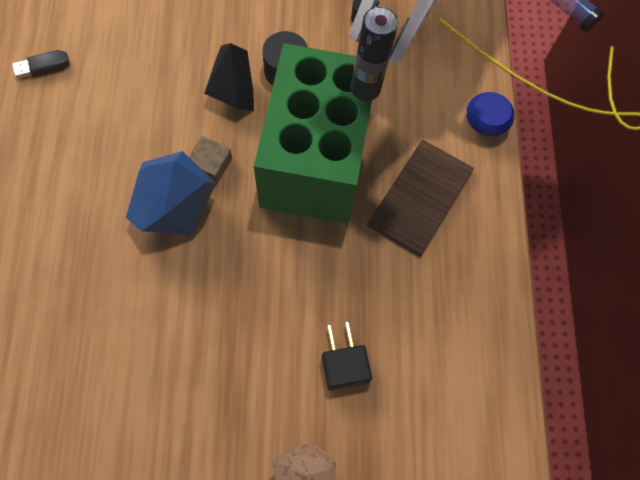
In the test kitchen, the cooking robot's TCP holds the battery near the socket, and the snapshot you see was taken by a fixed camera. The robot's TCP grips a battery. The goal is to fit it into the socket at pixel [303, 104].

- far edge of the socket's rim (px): (305, 90)
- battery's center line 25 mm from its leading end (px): (370, 66)
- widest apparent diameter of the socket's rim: 32 px
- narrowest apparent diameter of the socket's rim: 28 px
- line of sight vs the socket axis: 31 degrees
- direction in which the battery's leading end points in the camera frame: [-0.06, 0.36, 0.93]
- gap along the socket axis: 7 mm
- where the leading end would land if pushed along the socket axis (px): (364, 93)
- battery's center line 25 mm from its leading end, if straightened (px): (369, 67)
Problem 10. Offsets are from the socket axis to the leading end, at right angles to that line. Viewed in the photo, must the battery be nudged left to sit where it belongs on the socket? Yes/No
Yes
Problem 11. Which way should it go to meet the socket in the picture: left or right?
Left
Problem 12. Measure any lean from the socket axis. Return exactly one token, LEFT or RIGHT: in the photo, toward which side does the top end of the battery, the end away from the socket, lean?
RIGHT
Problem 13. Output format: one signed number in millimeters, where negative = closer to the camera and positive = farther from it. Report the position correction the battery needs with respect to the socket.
-13
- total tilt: 2 degrees
